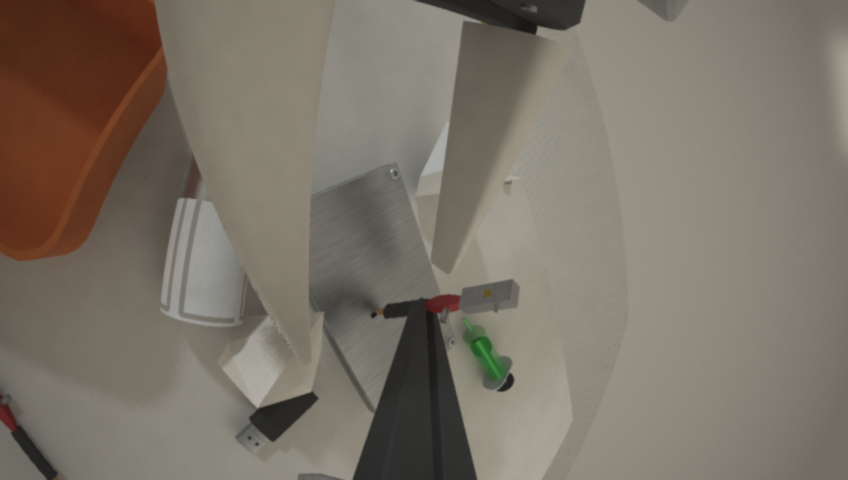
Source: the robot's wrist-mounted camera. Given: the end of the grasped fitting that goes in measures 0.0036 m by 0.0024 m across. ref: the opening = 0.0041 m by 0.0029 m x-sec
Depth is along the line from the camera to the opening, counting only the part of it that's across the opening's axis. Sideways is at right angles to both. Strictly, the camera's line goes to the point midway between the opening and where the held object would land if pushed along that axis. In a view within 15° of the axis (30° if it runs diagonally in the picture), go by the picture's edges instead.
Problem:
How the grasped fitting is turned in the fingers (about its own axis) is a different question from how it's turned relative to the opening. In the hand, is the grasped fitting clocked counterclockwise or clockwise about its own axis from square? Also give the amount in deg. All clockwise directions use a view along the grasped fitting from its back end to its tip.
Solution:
Hard to tell from this view: somewhere between 34° clockwise and 9° counterclockwise. I'd look again from closer, or from another side.

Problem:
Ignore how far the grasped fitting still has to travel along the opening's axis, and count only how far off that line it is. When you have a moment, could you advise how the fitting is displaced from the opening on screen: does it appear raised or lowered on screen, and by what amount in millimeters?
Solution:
Raised, 2.3 mm

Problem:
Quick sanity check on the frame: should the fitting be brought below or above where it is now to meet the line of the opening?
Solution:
Below

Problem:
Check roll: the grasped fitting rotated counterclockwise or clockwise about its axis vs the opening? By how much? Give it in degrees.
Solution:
Can't tell exactly from this view: probably between 18° counterclockwise and 61° counterclockwise. A closer look or another angle would help.

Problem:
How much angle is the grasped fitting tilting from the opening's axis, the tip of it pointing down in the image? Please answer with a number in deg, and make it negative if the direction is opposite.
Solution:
14

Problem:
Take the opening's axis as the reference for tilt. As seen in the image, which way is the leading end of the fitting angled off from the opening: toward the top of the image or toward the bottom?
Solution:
bottom

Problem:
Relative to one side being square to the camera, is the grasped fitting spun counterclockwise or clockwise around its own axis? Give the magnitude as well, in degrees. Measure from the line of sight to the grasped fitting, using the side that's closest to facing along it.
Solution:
Hard to tell from this view: probably between 60° clockwise and 17° clockwise. A closer look or another angle would help.

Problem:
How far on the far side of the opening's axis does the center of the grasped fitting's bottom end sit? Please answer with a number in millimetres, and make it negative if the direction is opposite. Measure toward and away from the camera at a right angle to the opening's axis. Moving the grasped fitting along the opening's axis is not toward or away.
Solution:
2.1

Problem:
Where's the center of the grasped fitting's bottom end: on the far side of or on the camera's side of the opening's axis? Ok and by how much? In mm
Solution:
2.1 mm to the far side
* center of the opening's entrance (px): [374, 315]
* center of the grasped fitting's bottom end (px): [380, 312]
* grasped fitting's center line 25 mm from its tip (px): [415, 307]
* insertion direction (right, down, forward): [-0.70, -0.01, 0.71]
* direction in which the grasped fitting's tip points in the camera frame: [-0.74, 0.22, 0.64]
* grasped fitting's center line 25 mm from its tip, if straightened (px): [413, 320]
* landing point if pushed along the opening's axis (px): [378, 311]
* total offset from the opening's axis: 3.1 mm
